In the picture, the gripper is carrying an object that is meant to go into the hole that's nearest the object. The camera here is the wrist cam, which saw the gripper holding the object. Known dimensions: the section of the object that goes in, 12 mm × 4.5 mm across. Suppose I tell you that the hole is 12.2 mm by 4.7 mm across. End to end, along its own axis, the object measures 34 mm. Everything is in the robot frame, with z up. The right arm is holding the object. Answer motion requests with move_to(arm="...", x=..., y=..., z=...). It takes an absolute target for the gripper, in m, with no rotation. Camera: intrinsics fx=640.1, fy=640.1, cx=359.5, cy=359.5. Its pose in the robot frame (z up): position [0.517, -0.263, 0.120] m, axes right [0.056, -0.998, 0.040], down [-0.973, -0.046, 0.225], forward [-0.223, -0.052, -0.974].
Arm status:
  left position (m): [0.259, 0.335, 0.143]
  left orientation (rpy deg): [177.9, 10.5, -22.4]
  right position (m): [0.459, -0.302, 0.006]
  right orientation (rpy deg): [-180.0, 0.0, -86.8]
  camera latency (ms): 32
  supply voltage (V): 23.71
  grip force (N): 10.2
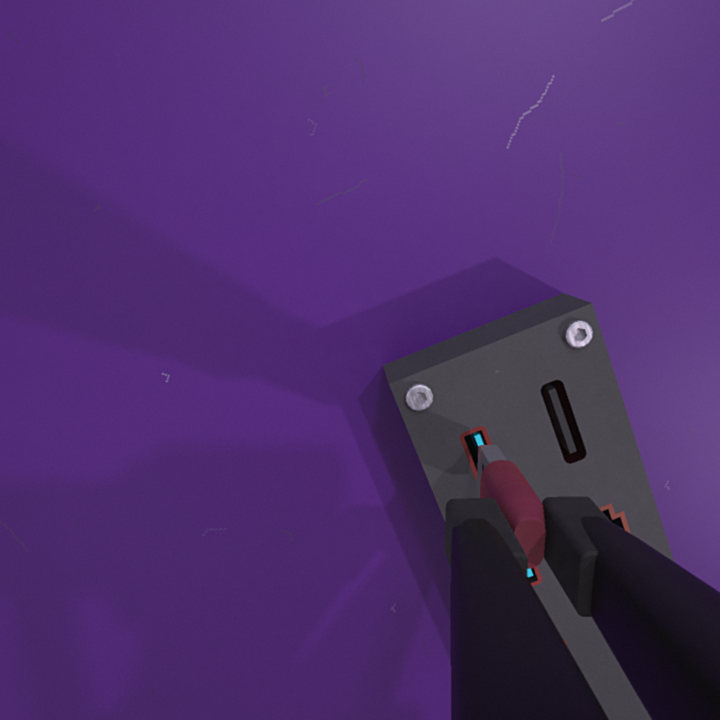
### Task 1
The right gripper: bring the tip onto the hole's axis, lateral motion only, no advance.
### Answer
move_to(arm="right", x=0.460, y=-0.302, z=0.006)

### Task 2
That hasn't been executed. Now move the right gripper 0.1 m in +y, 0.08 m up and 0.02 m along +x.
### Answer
move_to(arm="right", x=0.479, y=-0.202, z=0.086)
